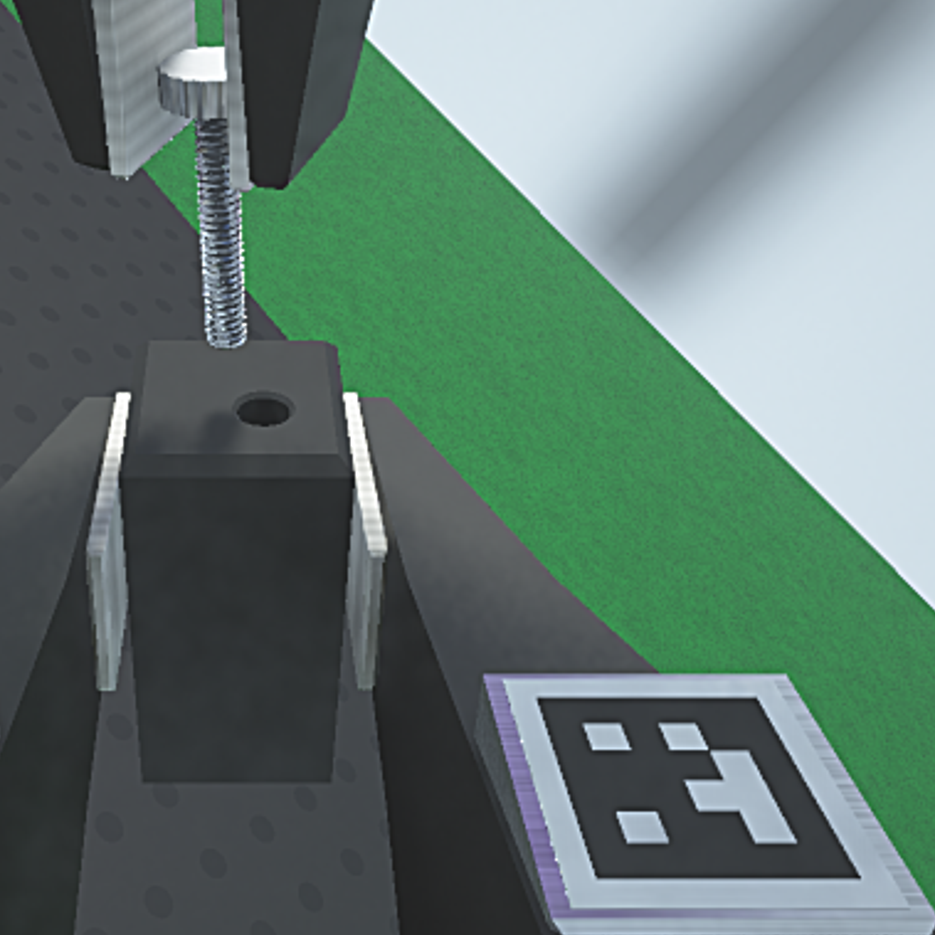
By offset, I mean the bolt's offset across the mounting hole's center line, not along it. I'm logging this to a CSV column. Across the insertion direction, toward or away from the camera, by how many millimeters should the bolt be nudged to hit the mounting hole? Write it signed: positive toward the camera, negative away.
1

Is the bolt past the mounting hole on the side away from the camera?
Yes

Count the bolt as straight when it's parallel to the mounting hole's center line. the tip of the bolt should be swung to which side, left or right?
left

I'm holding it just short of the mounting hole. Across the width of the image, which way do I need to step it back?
To the right.

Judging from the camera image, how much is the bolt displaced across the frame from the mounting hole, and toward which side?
4 mm toward the left
